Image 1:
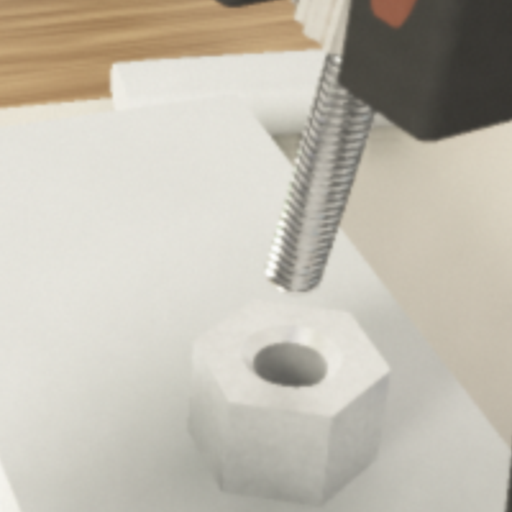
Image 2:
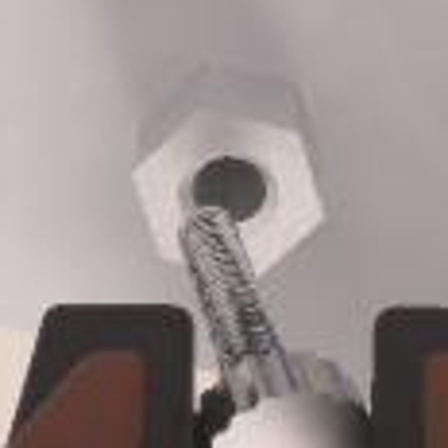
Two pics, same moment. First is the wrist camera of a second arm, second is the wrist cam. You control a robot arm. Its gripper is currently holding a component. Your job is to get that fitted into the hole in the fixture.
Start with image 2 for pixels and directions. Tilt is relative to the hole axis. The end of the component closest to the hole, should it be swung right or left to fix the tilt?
It should be swung right.
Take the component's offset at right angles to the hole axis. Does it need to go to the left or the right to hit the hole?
right
